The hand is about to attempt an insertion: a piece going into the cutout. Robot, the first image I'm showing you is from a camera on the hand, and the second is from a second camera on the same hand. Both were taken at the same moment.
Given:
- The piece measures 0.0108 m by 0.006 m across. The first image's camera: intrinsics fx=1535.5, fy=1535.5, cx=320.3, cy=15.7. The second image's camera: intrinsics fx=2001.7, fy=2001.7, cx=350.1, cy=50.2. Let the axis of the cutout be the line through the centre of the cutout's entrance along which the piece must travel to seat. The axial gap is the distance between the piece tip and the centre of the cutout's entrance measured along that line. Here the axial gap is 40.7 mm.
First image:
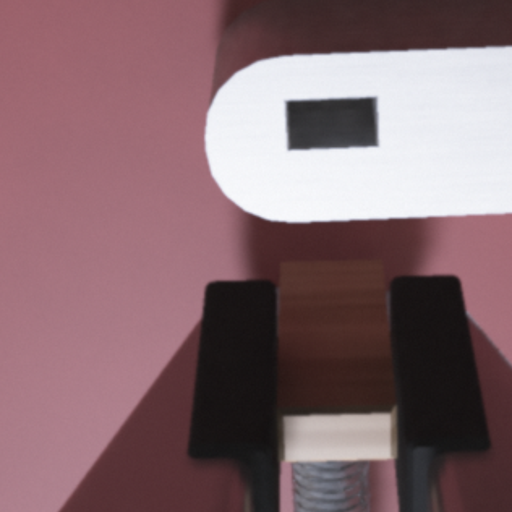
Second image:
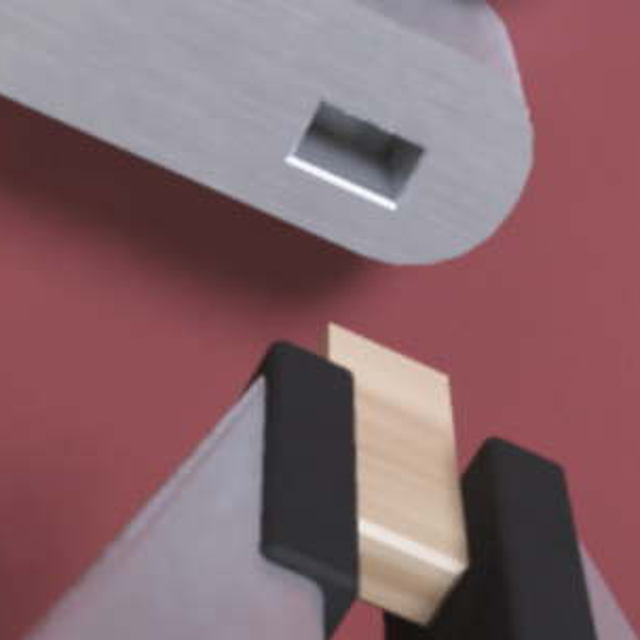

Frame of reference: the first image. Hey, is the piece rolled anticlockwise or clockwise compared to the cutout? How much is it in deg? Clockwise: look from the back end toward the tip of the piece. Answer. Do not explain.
1° clockwise

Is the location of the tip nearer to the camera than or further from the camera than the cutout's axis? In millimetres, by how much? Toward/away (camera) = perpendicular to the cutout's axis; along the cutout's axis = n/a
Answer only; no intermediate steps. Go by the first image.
0.8 mm nearer

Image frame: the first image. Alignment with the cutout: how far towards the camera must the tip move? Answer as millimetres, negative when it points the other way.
-0.8
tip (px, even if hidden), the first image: x=331, y=282
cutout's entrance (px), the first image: x=332, y=123
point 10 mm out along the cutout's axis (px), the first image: x=333, y=158
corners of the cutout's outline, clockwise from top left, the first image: x=286, y=101, x=375, y=98, x=377, y=145, x=289, y=148
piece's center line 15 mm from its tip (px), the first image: x=334, y=363
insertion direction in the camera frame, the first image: [-0.01, -0.37, 0.93]
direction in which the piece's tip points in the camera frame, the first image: [-0.01, -0.37, 0.93]
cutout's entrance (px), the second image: x=358, y=154
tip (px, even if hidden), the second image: x=371, y=374
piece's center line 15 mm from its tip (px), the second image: x=375, y=478
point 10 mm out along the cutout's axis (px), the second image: x=359, y=198
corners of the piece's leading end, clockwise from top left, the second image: x=332, y=327, x=436, y=375, x=409, y=420, x=305, y=373
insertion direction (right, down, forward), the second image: [-0.01, -0.37, 0.93]
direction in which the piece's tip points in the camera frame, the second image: [-0.01, -0.37, 0.93]
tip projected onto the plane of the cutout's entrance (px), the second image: x=362, y=164
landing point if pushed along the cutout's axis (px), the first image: x=325, y=118

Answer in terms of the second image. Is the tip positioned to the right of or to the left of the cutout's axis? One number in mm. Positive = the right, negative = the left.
0.3

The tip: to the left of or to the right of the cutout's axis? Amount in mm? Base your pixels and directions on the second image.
0.3 mm right
